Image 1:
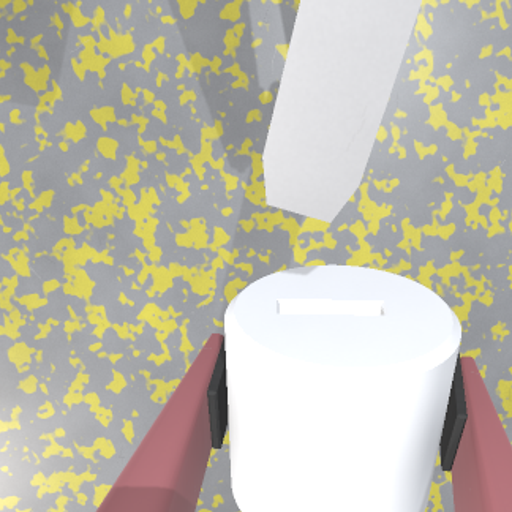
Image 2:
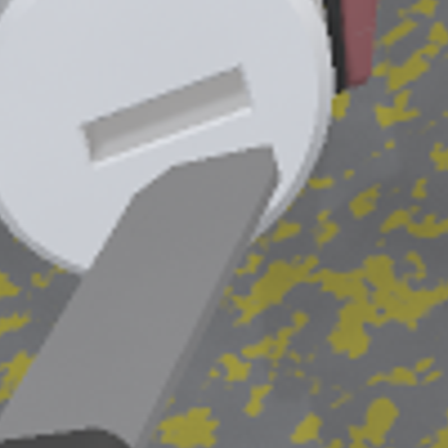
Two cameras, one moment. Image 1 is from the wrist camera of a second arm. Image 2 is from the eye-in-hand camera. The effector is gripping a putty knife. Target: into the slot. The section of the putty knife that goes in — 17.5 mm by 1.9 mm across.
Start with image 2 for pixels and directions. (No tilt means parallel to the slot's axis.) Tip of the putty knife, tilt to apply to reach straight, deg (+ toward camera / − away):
-2°
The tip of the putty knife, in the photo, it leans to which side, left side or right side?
right
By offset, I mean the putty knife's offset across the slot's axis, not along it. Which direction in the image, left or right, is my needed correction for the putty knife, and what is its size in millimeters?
Left, 7.0 mm
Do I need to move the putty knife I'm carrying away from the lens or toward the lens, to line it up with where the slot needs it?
I need to move it away from the lens.
